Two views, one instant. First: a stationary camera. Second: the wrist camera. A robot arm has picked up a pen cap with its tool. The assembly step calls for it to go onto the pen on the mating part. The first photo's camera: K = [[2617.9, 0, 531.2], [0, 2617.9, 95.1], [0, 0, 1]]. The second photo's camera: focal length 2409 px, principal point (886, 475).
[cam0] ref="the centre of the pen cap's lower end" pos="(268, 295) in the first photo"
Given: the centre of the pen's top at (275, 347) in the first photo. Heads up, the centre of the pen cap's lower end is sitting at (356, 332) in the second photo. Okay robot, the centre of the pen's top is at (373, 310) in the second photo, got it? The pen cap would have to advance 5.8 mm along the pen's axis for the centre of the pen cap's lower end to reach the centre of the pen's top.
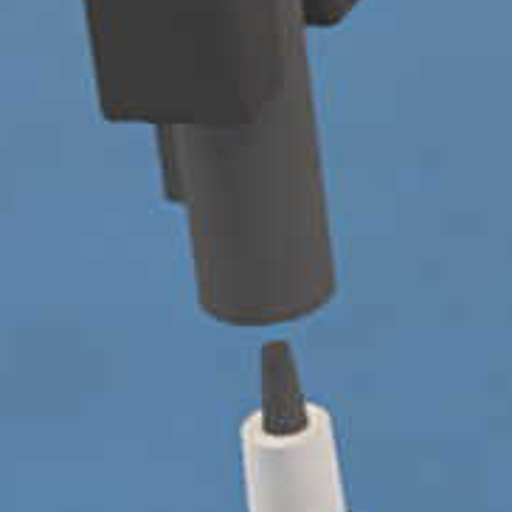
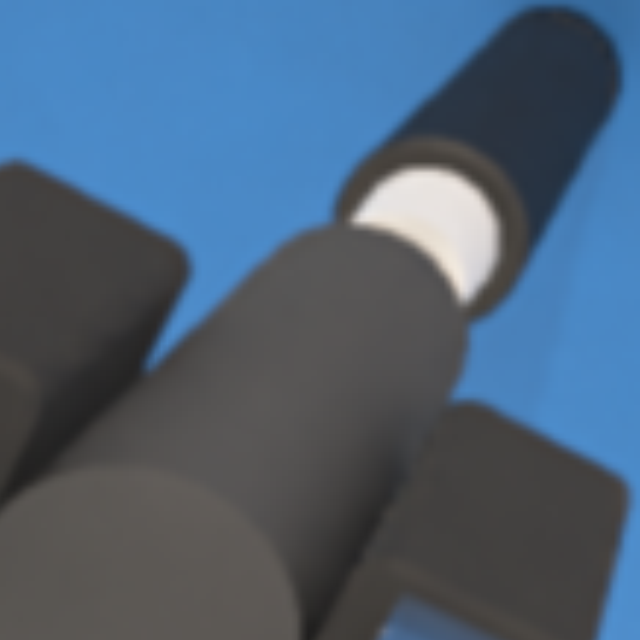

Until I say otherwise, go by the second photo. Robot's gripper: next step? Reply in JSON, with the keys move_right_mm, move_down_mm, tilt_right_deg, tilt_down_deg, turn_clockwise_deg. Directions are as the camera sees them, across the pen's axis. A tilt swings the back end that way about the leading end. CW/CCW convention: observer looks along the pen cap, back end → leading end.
{"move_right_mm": 0.0, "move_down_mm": 0.0, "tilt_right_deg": 0, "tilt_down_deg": 0, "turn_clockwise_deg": 0}
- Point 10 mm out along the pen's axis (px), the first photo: (263, 257)
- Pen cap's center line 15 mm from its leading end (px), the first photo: (249, 157)
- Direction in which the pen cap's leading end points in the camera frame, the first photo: [0.08, 0.92, 0.38]
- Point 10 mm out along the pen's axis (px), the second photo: (342, 349)
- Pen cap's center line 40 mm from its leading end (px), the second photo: (190, 548)
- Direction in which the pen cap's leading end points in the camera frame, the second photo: [-0.03, -0.30, 0.95]
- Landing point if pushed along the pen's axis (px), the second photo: (373, 310)
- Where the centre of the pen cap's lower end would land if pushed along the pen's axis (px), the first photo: (275, 347)
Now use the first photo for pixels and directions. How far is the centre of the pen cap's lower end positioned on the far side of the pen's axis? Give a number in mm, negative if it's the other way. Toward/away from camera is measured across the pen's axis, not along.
0.0
